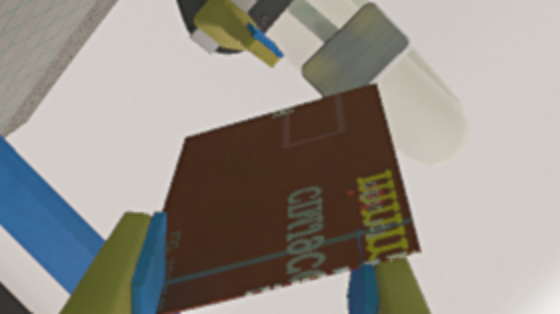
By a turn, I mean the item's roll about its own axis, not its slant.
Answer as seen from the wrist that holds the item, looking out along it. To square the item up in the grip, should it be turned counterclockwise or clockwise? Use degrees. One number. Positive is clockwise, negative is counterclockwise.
22
